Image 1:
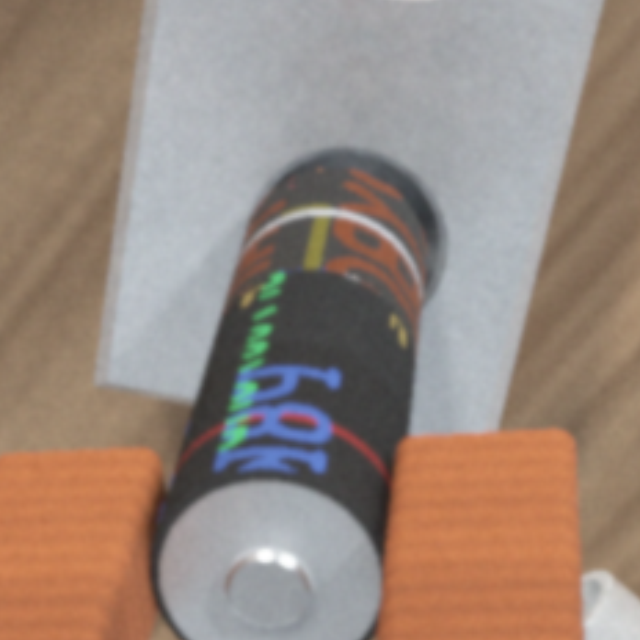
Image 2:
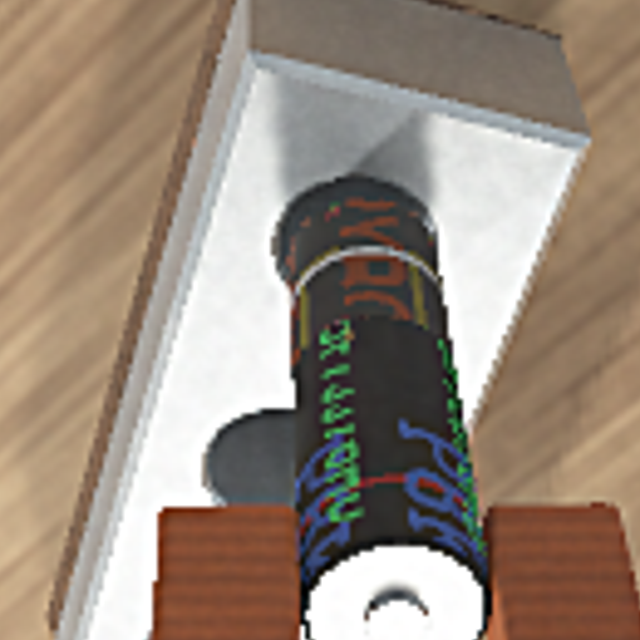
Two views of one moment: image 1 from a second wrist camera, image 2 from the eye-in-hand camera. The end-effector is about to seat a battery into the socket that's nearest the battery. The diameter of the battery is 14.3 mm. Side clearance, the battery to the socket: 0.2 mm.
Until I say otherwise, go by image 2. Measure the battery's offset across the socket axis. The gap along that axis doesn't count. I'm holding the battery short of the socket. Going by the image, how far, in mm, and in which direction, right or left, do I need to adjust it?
1 mm, left
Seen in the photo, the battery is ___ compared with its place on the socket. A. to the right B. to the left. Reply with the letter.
A
